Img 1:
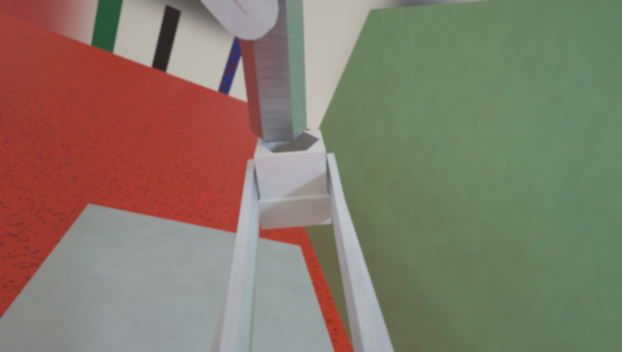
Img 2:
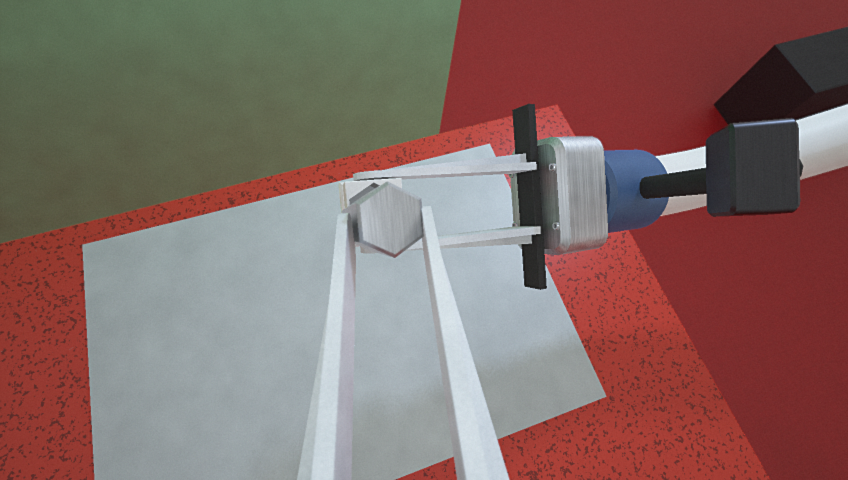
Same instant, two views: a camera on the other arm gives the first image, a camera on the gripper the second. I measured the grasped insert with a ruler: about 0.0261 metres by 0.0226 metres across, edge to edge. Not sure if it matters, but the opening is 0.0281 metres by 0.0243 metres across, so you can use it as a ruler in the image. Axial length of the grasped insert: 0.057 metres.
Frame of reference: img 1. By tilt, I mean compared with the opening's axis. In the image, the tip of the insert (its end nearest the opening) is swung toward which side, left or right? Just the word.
left

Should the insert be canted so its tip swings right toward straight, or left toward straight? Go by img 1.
Right

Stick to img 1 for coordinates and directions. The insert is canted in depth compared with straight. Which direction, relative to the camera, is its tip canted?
Away from the camera

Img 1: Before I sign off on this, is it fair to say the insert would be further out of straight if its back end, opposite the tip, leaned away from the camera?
No

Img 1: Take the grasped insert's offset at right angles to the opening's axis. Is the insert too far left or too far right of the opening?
left

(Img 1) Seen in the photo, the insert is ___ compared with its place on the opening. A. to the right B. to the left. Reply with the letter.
B

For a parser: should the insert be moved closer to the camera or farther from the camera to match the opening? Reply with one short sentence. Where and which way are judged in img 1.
It should be moved closer to the camera.

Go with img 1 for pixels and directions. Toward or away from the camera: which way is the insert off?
Away from the camera
